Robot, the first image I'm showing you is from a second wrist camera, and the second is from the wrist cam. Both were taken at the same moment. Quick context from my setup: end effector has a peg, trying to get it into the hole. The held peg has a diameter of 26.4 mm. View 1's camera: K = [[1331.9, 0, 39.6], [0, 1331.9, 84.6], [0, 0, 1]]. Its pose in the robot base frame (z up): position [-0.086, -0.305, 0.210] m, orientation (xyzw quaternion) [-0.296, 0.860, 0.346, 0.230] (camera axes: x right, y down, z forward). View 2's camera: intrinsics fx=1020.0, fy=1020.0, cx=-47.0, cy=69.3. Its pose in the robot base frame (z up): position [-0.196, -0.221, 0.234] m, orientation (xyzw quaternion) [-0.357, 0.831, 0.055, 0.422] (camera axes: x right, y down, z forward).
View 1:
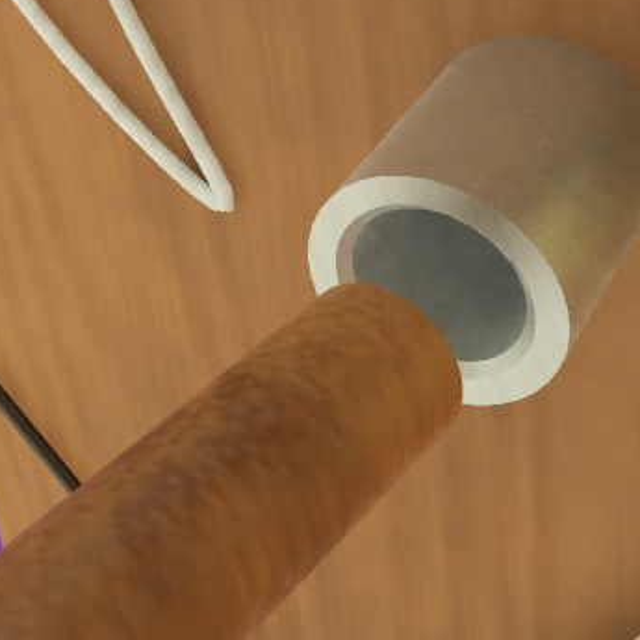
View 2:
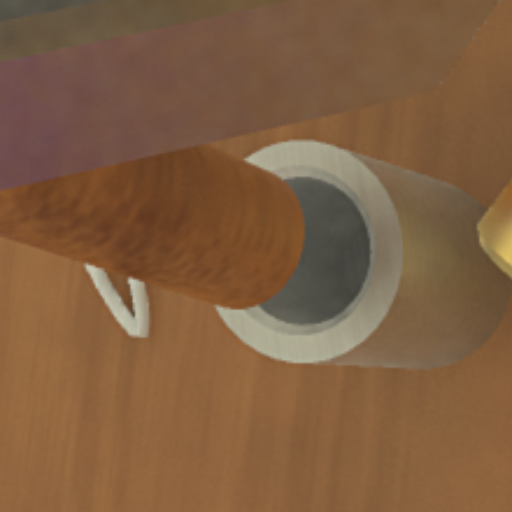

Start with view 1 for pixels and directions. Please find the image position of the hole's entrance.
[431, 293]
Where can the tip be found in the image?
[387, 357]
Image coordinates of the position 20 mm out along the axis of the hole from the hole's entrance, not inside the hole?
[375, 368]
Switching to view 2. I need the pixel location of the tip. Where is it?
[247, 239]
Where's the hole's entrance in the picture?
[294, 248]
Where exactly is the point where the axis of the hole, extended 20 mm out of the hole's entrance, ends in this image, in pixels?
[236, 238]
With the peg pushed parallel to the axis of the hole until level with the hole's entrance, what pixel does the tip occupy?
[296, 248]
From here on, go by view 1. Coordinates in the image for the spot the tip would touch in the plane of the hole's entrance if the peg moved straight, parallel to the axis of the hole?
[433, 293]
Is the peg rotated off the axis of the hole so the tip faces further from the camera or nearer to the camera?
Further
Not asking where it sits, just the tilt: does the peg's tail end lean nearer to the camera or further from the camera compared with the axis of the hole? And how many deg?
Nearer, 3.5°
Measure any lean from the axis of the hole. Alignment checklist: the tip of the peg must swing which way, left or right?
left
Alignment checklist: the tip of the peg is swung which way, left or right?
right
